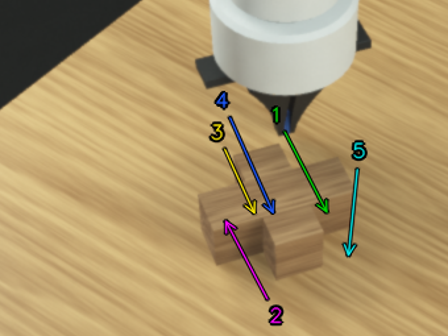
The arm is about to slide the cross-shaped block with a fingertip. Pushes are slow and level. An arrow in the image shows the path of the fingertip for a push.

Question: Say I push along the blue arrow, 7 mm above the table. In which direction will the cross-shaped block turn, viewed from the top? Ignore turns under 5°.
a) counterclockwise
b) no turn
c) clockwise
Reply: b
